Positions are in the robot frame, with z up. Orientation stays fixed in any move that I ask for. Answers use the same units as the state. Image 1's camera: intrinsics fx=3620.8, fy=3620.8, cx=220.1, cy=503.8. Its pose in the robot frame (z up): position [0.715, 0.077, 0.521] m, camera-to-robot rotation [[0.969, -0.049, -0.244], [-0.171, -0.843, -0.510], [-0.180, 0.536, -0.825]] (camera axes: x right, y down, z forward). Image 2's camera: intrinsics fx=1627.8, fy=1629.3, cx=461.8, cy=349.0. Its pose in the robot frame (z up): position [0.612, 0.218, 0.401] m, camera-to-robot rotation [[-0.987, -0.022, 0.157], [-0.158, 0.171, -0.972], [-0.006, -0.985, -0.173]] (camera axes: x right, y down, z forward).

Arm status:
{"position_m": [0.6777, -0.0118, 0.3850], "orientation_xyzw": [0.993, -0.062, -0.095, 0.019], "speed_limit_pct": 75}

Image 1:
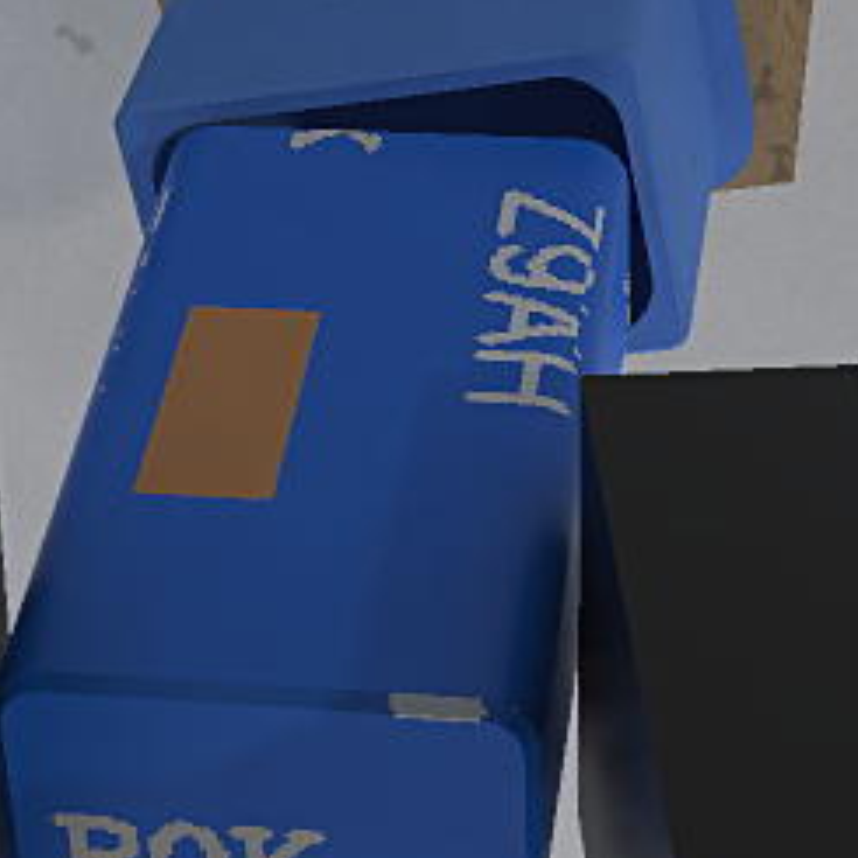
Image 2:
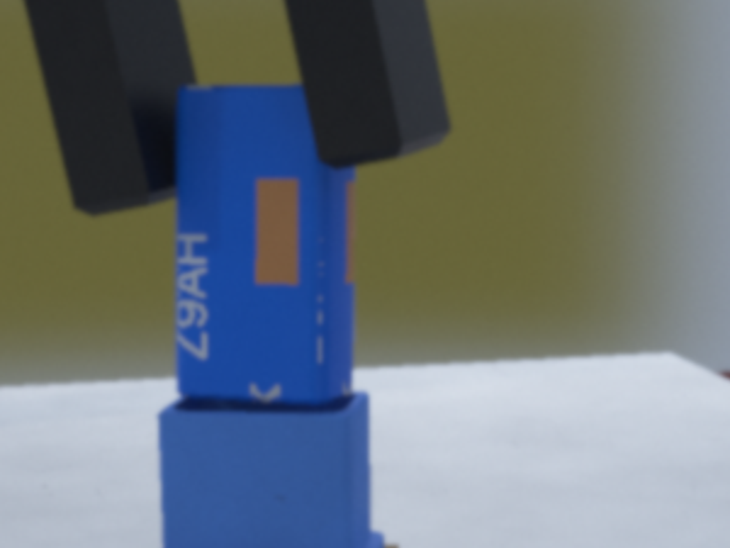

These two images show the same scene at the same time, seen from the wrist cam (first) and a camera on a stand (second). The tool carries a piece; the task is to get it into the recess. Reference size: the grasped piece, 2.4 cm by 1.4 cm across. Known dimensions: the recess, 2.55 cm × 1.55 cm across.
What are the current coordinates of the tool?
[0.6777, -0.0118, 0.3850]

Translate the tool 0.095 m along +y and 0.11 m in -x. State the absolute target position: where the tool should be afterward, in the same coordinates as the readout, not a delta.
[0.5677, 0.0832, 0.3850]

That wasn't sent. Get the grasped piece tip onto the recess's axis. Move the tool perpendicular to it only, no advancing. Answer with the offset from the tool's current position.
[-0.0002, 0.0000, 0.0000]
